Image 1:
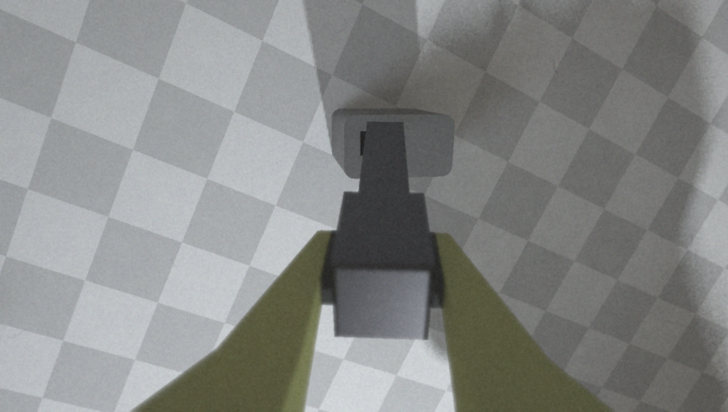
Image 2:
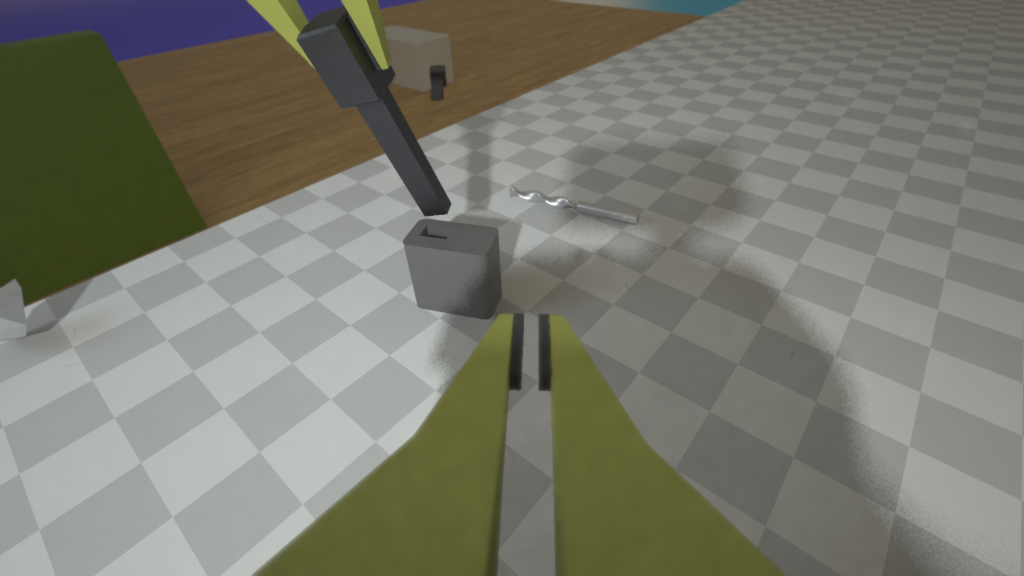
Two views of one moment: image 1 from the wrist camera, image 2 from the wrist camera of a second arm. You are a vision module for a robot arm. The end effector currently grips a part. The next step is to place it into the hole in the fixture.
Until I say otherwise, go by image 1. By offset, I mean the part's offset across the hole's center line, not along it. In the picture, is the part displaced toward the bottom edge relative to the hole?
No

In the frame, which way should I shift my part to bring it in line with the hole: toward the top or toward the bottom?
bottom

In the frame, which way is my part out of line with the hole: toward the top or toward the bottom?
top

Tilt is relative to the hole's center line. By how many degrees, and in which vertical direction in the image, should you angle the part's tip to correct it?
14° down

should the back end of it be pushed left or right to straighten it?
right

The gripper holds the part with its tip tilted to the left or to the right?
The tip is tilted to the right.
